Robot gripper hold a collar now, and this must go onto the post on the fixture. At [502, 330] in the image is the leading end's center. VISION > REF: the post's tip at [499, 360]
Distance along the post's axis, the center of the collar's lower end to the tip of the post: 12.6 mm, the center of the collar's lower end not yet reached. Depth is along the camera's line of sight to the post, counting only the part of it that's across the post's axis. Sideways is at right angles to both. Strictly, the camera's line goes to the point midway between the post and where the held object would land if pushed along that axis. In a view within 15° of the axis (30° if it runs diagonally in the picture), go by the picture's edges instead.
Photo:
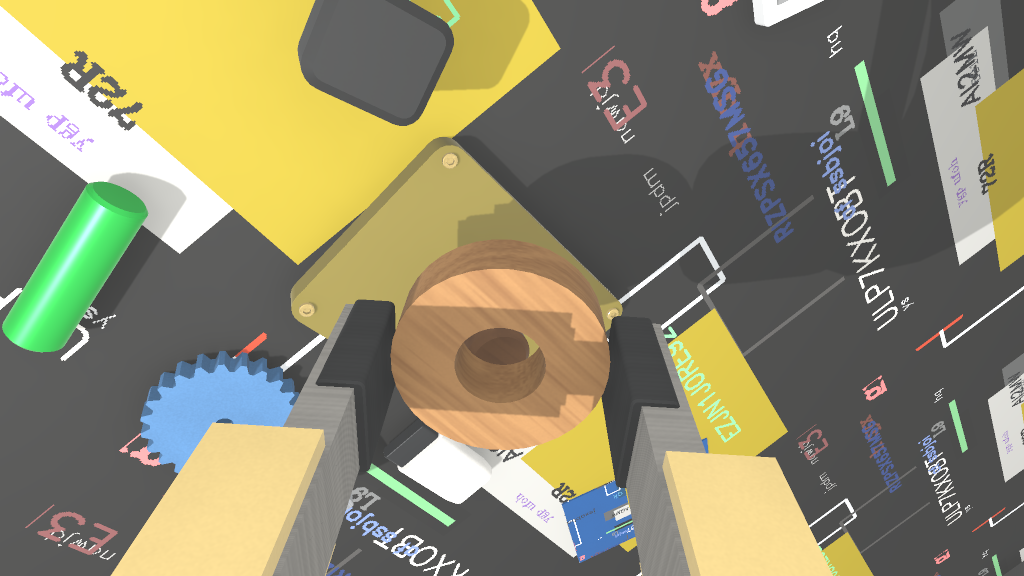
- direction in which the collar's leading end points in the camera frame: [0.02, -0.47, 0.88]
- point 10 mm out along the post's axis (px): [509, 379]
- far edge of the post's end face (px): [509, 379]
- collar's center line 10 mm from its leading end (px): [501, 350]
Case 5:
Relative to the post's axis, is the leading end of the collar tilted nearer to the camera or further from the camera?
further
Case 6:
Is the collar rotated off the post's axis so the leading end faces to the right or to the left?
right
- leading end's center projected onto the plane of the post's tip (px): [489, 308]
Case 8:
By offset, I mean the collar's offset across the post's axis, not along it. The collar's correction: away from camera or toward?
Away from the camera.
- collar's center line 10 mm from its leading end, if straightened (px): [513, 350]
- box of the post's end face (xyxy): [472, 336, 525, 383]
